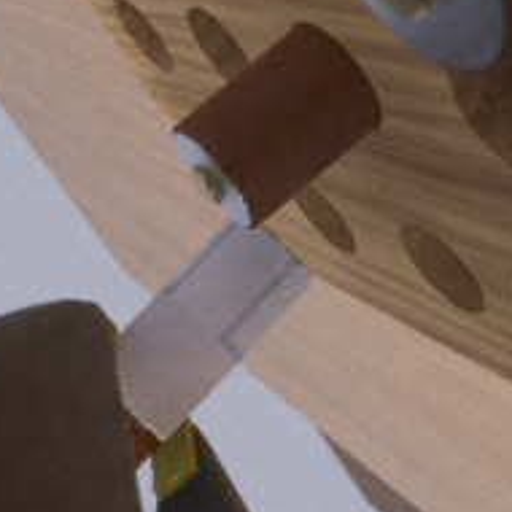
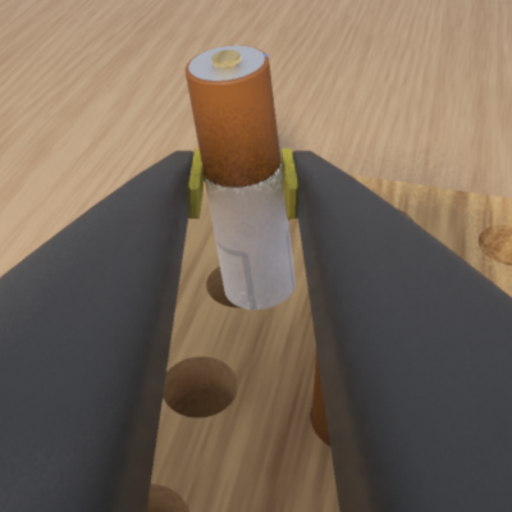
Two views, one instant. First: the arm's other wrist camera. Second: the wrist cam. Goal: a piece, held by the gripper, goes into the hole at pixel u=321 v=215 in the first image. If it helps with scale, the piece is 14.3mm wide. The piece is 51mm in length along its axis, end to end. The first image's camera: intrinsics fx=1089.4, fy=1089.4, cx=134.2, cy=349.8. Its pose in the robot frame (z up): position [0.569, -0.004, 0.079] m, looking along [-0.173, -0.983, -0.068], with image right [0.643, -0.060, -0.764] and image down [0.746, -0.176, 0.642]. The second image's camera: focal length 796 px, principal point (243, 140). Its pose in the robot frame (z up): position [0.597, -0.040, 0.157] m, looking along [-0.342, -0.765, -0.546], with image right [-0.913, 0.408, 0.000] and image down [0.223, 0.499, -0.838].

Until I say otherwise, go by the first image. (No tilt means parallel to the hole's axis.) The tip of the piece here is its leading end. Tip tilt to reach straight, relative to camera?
3° away from the camera.
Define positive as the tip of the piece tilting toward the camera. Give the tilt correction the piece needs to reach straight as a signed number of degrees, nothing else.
-3
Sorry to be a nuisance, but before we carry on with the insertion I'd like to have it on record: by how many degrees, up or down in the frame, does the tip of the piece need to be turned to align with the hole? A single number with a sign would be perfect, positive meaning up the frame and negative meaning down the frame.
-6°
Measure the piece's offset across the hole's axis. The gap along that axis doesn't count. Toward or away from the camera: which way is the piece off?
Toward the camera
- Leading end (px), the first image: (274, 247)
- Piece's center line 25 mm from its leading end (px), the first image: (146, 382)
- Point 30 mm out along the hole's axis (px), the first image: (166, 346)
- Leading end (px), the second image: (259, 285)
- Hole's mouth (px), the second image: (239, 284)
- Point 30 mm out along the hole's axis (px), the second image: (238, 173)
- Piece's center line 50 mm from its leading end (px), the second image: (226, 62)
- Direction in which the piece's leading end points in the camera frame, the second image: [0.12, 0.85, 0.52]
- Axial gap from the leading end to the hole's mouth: 11.4 mm
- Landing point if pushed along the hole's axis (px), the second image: (259, 326)
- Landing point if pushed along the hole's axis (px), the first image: (339, 193)
